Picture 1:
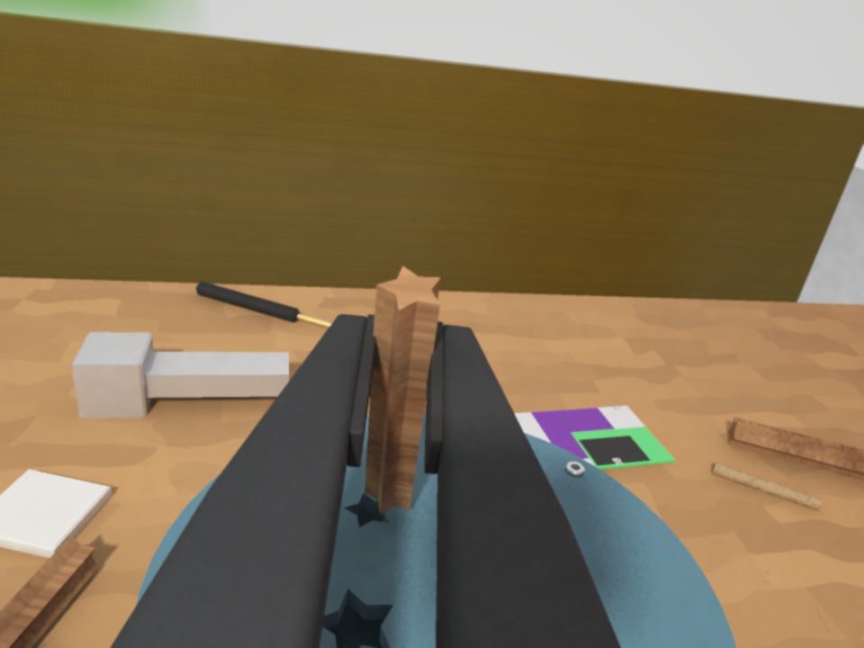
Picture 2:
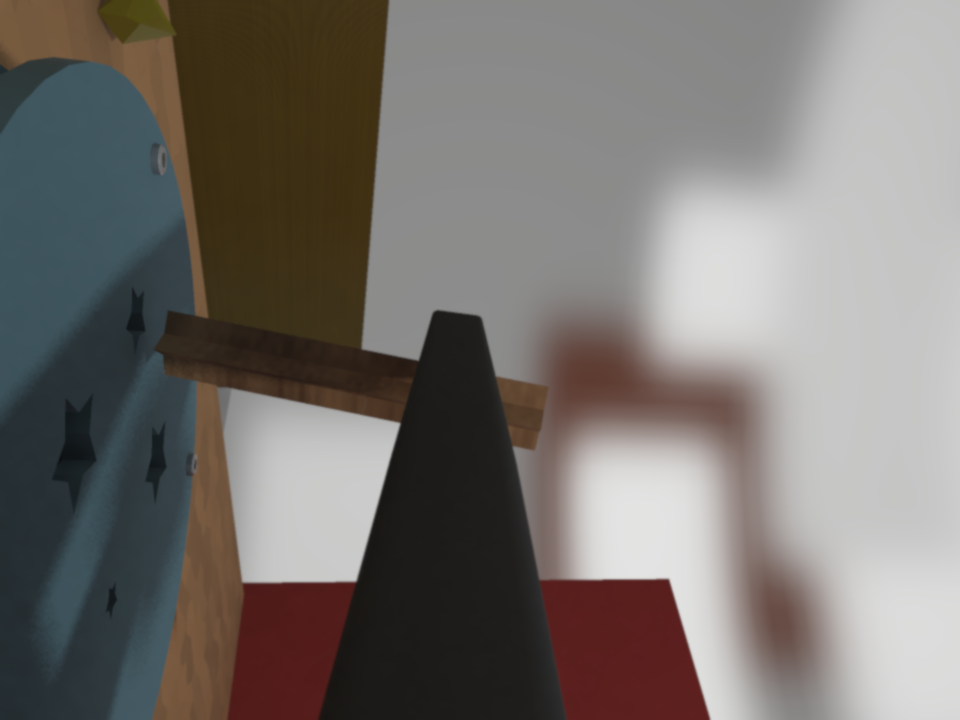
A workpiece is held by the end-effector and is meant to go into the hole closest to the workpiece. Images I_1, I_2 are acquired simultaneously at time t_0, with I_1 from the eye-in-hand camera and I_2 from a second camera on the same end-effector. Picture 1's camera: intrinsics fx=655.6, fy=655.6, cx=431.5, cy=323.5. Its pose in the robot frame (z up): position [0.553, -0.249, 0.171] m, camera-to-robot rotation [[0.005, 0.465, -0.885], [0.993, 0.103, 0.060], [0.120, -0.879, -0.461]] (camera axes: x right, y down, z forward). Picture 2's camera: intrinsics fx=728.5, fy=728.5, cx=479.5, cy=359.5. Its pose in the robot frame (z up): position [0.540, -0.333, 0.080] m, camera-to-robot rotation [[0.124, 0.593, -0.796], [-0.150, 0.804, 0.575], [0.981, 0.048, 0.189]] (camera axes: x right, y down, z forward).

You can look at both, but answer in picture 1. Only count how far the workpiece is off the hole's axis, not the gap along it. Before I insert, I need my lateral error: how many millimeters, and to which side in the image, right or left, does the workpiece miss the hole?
5.1 mm, right
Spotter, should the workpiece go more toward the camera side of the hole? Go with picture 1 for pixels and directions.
Yes
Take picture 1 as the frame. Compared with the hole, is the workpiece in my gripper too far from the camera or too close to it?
It's too far from the camera.
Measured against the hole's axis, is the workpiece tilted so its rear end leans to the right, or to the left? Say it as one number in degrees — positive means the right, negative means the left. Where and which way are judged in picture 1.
-1
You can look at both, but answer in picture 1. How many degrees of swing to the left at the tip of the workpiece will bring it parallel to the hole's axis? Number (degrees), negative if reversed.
1
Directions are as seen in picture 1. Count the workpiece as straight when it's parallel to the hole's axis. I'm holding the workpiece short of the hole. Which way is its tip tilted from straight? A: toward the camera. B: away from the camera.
B
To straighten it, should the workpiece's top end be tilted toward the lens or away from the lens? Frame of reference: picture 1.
Away from the lens, 16 degrees.
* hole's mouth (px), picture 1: (369, 510)
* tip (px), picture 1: (389, 494)
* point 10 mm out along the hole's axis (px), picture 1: (372, 482)
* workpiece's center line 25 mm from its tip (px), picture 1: (395, 439)
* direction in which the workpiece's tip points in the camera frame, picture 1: [-0.10, 0.72, 0.69]
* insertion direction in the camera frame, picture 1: [-0.12, 0.88, 0.46]
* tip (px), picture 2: (171, 340)
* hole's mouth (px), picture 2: (136, 318)
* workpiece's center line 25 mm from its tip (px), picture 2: (294, 365)
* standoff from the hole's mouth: 5.7 mm
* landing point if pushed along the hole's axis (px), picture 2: (140, 338)
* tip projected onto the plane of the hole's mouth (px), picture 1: (388, 509)
